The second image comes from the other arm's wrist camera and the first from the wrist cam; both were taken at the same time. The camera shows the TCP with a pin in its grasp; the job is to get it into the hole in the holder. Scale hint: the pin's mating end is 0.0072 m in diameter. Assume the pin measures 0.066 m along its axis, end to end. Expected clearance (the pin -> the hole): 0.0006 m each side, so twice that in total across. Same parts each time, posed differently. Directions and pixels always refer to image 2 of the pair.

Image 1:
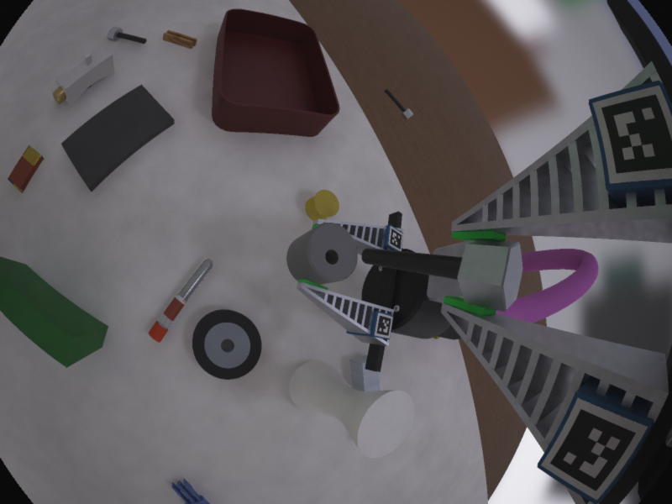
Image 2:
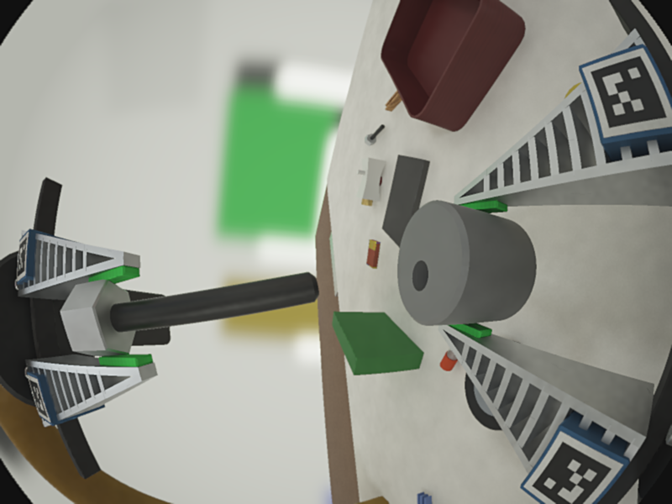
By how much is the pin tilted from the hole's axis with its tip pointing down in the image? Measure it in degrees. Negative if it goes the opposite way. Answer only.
-15.5
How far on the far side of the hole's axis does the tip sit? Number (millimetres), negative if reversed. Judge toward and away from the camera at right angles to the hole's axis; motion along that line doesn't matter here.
-1.4
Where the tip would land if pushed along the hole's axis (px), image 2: [421, 292]
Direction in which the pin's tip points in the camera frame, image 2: [0.95, -0.16, 0.26]

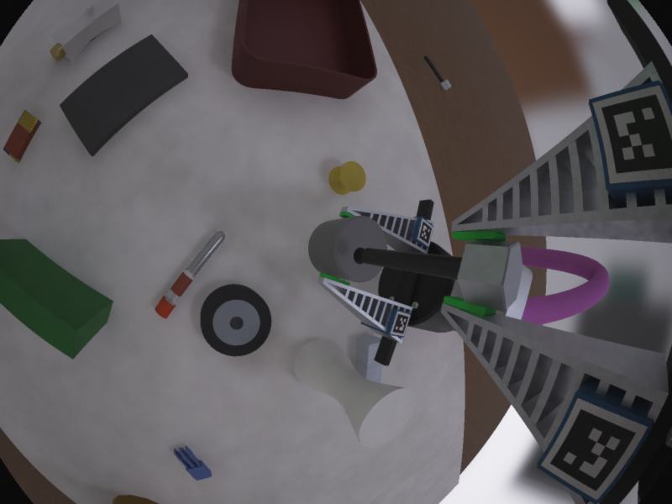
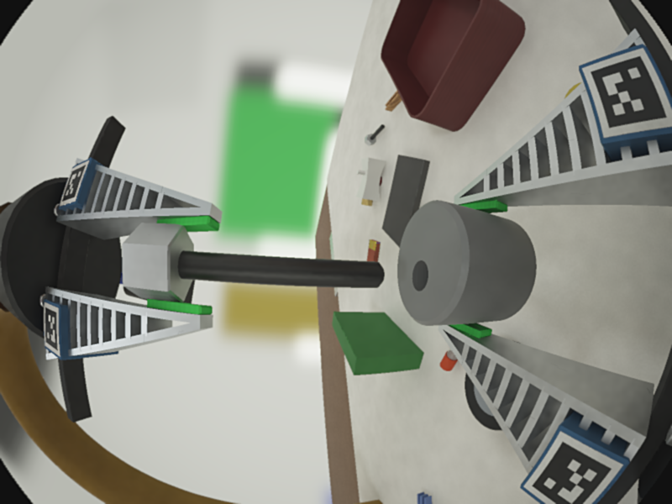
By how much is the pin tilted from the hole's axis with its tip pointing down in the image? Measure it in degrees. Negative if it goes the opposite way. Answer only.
-2.5
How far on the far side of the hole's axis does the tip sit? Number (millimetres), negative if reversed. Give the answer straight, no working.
4.2
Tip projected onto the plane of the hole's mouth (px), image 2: [412, 277]
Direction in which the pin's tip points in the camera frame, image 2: [0.97, 0.06, 0.23]

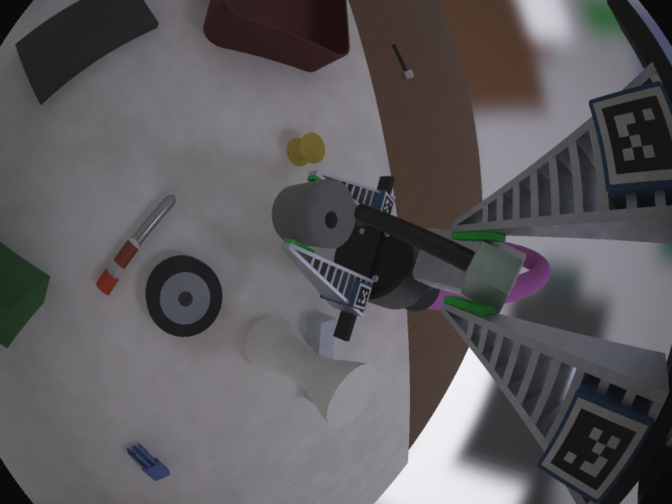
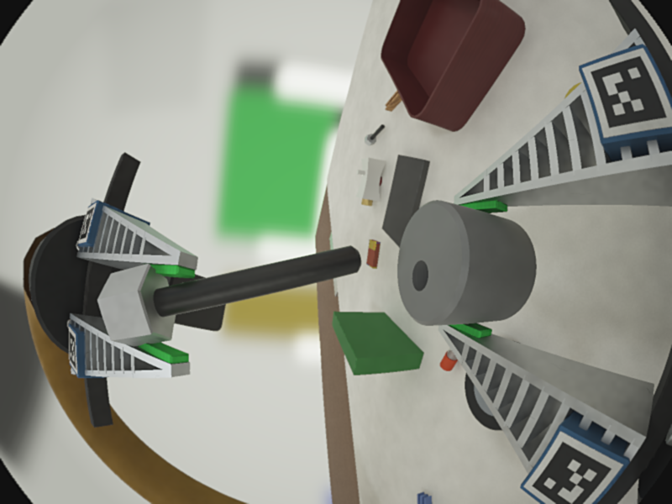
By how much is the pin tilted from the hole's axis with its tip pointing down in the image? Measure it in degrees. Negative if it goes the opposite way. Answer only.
-18.1
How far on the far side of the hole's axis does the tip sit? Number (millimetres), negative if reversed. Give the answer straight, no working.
2.7
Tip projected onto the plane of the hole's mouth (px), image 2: [415, 263]
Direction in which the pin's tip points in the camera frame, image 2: [0.94, -0.21, 0.26]
